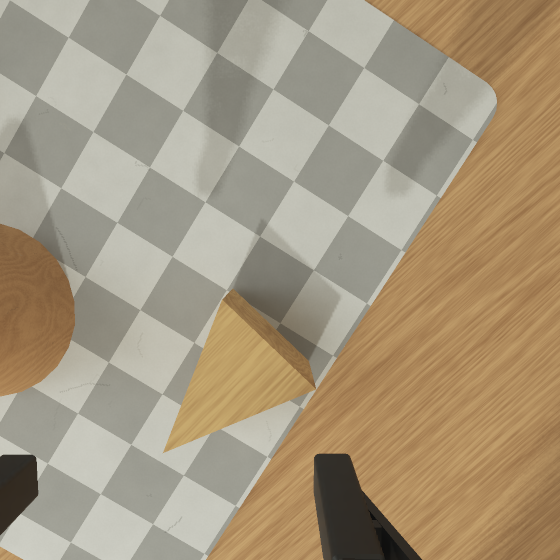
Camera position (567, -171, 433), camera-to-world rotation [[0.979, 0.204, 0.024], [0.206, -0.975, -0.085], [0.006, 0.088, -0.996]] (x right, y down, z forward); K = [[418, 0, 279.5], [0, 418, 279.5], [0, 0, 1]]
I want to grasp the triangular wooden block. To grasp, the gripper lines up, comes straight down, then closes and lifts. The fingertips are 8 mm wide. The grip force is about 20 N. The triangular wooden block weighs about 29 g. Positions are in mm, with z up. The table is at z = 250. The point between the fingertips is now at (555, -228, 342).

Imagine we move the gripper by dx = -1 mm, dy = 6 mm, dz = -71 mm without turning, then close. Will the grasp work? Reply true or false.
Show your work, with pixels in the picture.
Open fingertips: (140, 362) and (299, 361)
Their height above the table: 21 mm
Way in: a finger hits the triangular wooden block at (302, 385).
Answer: false
